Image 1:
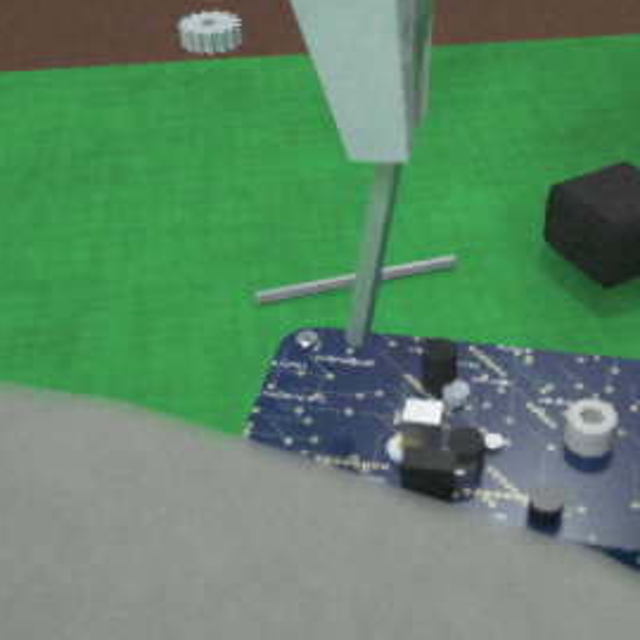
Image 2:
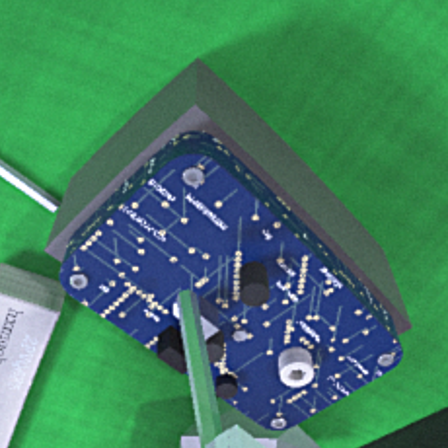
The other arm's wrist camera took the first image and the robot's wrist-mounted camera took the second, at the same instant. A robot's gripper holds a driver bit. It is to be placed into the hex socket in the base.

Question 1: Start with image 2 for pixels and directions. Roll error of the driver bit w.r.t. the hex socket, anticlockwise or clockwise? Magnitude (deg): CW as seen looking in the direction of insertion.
Unclear from this view: probably between 10° clockwise and 18° anticlockwise. A closer look or another angle would help.
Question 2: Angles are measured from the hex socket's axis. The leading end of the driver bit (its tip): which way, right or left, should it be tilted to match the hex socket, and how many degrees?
Right, 7°
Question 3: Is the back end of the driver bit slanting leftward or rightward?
It slants rightward.
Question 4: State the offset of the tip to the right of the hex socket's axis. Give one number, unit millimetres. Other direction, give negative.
-23.6
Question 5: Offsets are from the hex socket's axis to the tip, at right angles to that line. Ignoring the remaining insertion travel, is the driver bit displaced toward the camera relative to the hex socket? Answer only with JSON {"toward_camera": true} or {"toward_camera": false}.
{"toward_camera": true}
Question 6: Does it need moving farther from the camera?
Yes.
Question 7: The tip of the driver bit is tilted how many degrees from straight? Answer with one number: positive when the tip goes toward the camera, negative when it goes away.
+7°
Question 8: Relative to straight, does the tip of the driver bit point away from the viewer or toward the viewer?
toward
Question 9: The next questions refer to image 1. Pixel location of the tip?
(356, 340)
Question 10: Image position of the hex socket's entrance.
(592, 414)
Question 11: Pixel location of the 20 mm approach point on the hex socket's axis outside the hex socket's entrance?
(607, 325)
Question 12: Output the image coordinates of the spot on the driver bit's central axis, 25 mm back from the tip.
(378, 221)
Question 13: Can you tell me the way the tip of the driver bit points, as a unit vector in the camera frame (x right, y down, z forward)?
[-0.20, 0.74, 0.64]
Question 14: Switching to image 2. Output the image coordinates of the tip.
(186, 295)
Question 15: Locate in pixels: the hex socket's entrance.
(297, 375)
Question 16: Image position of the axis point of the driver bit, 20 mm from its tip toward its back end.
(199, 369)
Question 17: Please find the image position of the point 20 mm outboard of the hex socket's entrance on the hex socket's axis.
(306, 436)
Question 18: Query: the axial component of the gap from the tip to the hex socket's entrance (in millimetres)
8.9
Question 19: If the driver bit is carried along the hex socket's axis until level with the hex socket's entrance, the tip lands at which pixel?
(186, 271)
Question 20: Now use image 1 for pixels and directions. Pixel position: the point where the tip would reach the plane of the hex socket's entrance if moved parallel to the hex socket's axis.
(358, 377)
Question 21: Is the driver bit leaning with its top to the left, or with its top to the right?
Top to the right
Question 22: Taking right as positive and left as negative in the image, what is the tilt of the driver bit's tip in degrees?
-10°
